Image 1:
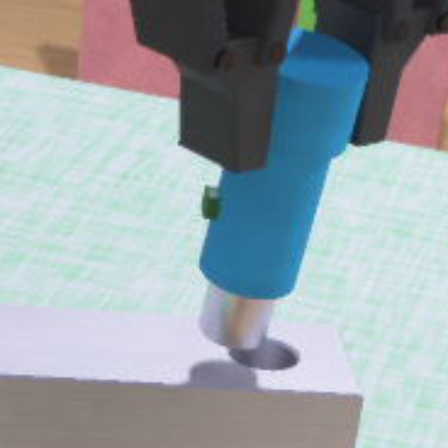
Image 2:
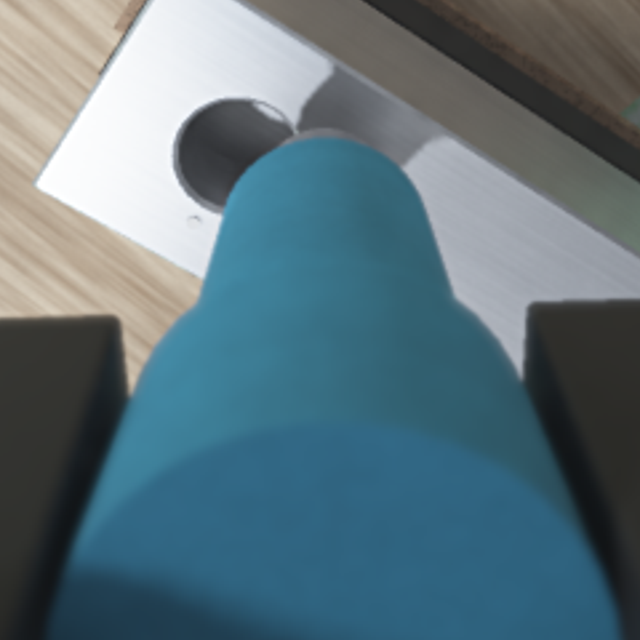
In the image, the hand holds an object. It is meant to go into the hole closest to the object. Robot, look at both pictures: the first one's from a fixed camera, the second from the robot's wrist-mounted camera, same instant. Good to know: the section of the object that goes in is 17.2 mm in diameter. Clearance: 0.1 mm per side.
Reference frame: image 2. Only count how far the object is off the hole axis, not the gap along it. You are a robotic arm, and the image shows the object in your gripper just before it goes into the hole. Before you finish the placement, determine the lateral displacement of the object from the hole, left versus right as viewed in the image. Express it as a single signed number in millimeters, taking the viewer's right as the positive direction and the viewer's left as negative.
+12.1 mm
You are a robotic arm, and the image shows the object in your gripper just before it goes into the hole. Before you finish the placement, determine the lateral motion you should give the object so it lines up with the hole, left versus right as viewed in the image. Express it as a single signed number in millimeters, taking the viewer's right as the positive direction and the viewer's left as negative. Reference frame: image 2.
-12.1 mm
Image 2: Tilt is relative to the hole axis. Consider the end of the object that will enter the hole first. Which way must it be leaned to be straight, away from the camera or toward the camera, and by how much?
Toward the camera, 8°
